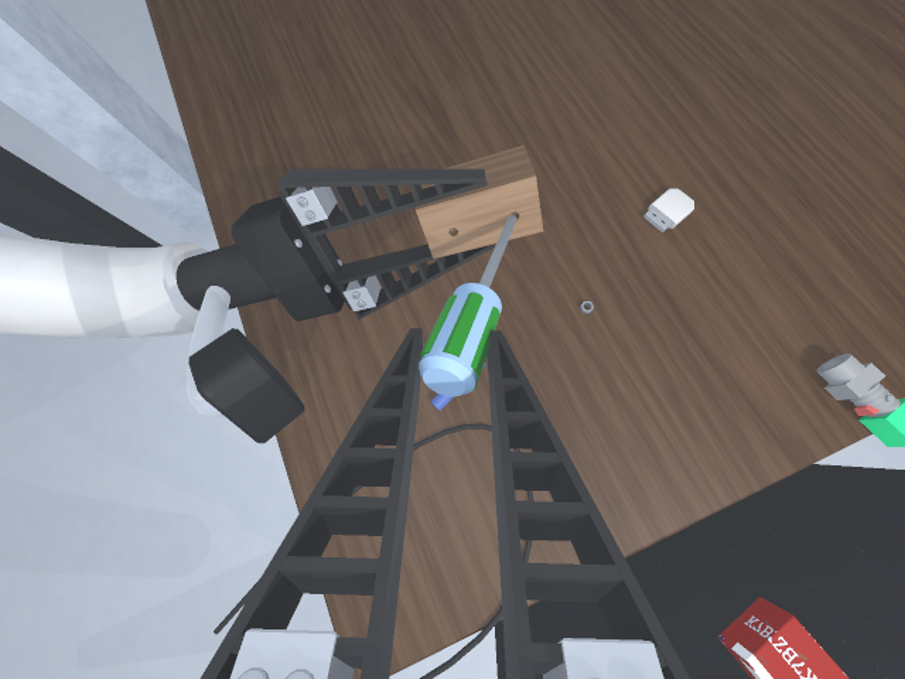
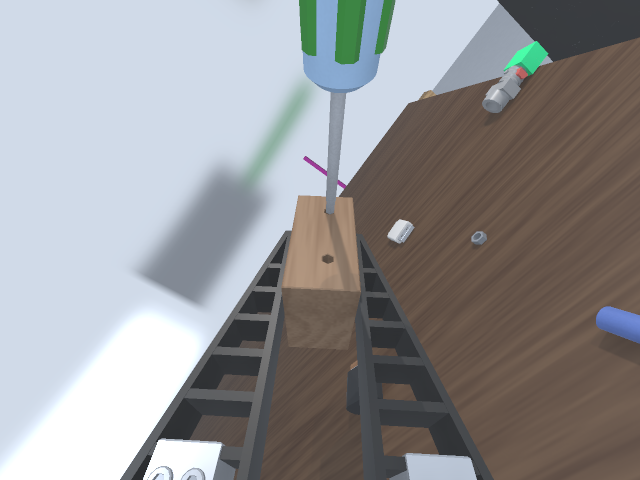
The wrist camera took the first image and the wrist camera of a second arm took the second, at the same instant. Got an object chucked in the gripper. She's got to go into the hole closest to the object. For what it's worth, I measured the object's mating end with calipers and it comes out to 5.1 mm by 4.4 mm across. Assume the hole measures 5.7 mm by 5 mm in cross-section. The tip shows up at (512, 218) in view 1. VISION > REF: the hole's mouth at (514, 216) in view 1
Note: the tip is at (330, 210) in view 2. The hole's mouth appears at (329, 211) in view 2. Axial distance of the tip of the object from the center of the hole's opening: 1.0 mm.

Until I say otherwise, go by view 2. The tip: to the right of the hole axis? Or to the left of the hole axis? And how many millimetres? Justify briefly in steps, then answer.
Tip at (330, 210), hole at (329, 211)
Gap along the axis ≈ 1.0 mm
Pushed straight in, it lands at (329, 212)
Its miss has a component of 0.8 px right
Scale that way ≈ 1.83 px/mm
Offset = 0.8 / 1.83 = 0.4 mm
Answer: 0.4 mm right

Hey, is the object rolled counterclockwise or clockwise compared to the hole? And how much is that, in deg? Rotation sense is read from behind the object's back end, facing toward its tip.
Hard to tell from this view: probably between 25° clockwise and 10° counterclockwise. I'd look again from closer, or from another side.

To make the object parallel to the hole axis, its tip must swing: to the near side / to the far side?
Near side

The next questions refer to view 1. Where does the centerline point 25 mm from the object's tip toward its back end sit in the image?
(502, 242)

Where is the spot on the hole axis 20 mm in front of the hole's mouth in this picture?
(518, 233)

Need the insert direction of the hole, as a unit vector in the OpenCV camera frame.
[0.02, -0.69, 0.73]

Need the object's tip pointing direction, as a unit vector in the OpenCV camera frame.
[0.31, -0.71, 0.63]

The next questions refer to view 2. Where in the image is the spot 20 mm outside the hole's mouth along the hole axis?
(331, 178)

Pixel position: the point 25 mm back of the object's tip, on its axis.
(332, 179)

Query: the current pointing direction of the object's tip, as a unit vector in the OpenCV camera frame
[-0.01, 0.49, 0.87]

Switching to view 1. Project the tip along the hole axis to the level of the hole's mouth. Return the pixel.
(512, 217)

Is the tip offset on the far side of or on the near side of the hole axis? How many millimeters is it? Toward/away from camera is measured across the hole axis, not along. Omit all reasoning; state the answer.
0.3 mm to the far side

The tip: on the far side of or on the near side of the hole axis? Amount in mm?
0.3 mm to the far side

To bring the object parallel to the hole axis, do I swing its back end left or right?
Right

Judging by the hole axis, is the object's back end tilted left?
Yes

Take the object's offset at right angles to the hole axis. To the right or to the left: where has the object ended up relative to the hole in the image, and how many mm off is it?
To the left, 1.3 mm

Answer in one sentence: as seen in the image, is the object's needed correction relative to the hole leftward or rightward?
Its needed correction is rightward.
